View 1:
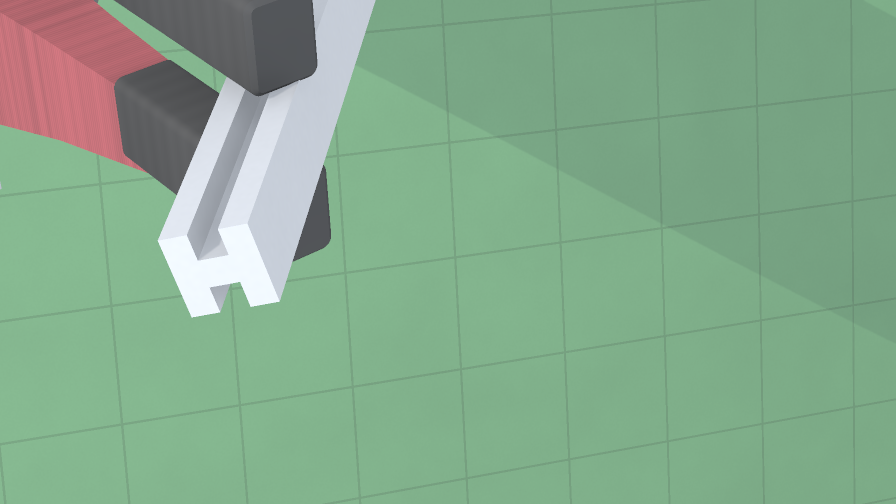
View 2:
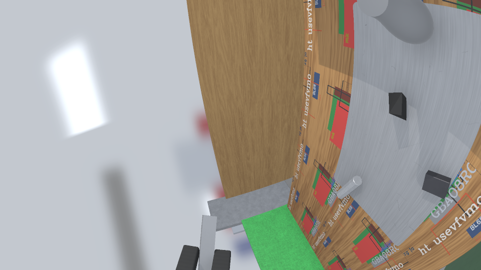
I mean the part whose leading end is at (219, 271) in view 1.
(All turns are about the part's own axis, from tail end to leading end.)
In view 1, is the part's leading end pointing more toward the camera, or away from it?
toward

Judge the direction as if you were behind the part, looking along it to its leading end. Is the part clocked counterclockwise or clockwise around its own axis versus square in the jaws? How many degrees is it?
15° clockwise

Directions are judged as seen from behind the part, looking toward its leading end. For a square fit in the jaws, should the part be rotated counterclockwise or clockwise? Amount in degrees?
15° counterclockwise
